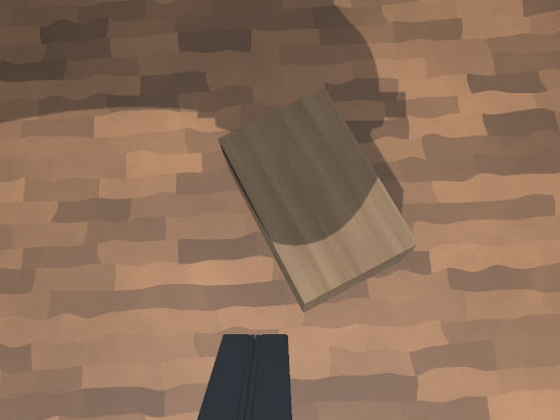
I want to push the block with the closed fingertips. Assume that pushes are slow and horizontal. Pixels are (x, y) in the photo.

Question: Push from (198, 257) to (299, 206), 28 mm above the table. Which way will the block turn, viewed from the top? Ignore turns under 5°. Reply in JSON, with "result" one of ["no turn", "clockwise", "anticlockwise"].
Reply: {"result": "no turn"}
